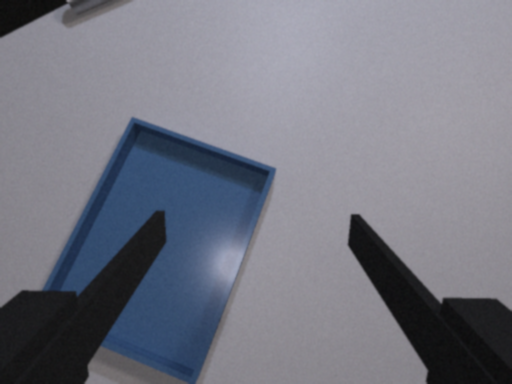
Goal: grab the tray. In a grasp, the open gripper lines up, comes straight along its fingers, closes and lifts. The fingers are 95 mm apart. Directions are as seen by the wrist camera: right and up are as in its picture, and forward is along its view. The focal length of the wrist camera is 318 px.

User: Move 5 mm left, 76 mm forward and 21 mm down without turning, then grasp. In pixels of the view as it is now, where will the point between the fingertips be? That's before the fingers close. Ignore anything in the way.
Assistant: (250, 244)

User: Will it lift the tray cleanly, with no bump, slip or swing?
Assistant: Yes.

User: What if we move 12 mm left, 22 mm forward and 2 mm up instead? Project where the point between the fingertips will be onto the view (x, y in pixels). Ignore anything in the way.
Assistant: (237, 219)

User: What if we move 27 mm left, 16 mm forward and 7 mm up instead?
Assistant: (210, 211)

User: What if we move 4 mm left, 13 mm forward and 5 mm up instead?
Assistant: (250, 216)

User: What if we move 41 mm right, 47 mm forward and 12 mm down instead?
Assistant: (318, 237)
